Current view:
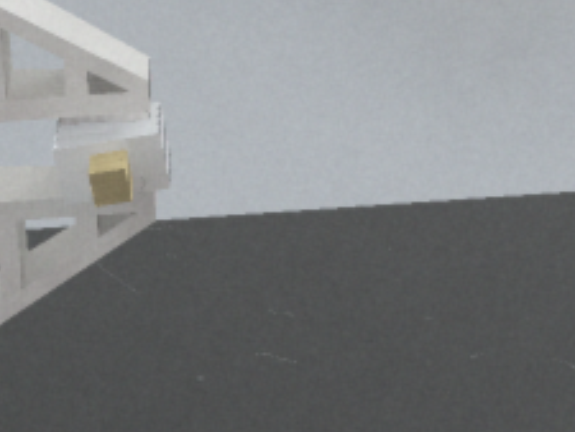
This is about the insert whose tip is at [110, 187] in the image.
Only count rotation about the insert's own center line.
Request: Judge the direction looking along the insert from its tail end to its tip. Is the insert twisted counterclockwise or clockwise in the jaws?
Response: Clockwise

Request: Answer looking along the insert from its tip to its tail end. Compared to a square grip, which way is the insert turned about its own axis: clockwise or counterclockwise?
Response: Counterclockwise
